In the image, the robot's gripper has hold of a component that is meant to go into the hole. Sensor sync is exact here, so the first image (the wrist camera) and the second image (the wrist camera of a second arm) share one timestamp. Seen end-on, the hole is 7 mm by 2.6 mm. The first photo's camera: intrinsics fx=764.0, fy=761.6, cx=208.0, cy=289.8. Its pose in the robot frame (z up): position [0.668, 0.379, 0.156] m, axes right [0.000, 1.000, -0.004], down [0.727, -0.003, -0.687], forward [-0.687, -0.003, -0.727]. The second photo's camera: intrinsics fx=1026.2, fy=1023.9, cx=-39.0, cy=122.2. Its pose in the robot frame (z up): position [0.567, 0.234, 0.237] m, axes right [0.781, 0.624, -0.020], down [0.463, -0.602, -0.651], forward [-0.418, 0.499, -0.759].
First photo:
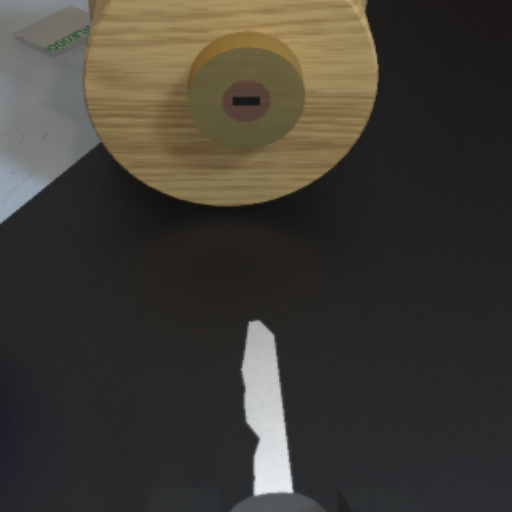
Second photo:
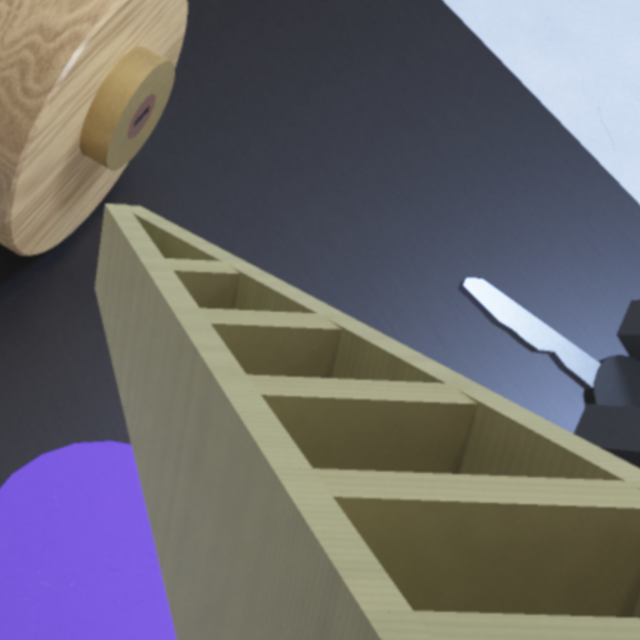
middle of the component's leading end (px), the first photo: [253, 323]
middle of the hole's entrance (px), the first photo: [246, 101]
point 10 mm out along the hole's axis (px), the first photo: [247, 123]
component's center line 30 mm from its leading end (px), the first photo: [271, 486]
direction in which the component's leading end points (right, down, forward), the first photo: [-0.07, -0.90, 0.43]
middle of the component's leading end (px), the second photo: [462, 283]
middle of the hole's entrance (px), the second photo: [141, 116]
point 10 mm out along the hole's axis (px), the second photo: [176, 135]
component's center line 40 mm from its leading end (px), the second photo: [628, 403]
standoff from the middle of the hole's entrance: 79.4 mm
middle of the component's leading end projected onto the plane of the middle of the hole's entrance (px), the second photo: [139, 110]
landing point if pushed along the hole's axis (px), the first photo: [241, 89]

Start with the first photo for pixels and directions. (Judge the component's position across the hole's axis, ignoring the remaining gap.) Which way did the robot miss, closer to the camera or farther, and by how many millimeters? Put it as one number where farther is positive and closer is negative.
-3.4 mm

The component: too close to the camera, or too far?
Too close

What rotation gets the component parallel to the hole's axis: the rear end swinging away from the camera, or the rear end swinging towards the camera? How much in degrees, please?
towards, 18 deg

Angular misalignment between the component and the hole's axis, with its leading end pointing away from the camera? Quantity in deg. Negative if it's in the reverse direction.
-18

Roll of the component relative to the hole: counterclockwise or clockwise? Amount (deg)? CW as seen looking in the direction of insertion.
0 deg

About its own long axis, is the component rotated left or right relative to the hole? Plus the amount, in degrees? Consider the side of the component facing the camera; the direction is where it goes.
0 deg

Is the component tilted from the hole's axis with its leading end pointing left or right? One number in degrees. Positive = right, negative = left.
-3
